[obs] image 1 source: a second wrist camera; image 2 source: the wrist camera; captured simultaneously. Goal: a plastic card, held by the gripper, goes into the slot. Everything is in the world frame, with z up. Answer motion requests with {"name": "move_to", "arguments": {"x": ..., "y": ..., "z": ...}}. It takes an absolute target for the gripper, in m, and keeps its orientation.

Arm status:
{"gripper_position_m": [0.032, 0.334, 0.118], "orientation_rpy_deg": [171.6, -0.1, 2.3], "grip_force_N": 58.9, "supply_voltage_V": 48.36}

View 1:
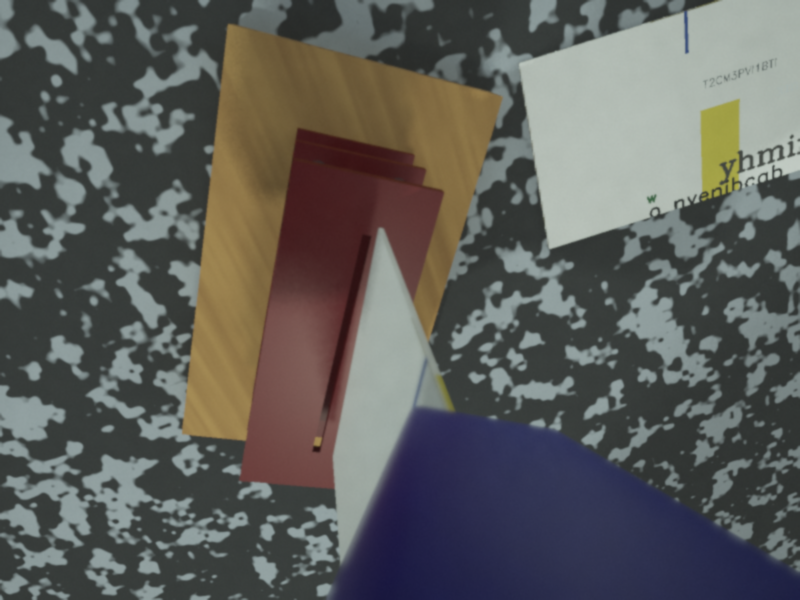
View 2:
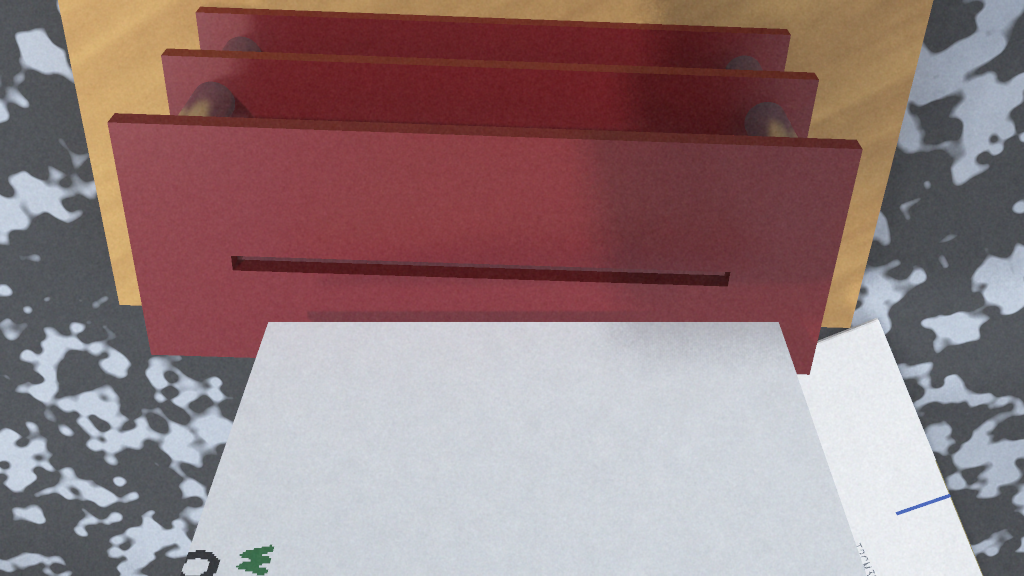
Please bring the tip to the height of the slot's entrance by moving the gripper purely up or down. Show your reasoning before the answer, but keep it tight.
Now at [0.032, 0.334, 0.118]
Move by [0.000, 0.000, -0.007]
x: 0.032 + 0.000 = 0.032
y: 0.334 + 0.000 = 0.334
z: 0.118 - 0.007 = 0.111
So: {"name": "move_to", "arguments": {"x": 0.032, "y": 0.334, "z": 0.111}}

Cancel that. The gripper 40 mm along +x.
{"name": "move_to", "arguments": {"x": 0.072, "y": 0.334, "z": 0.118}}
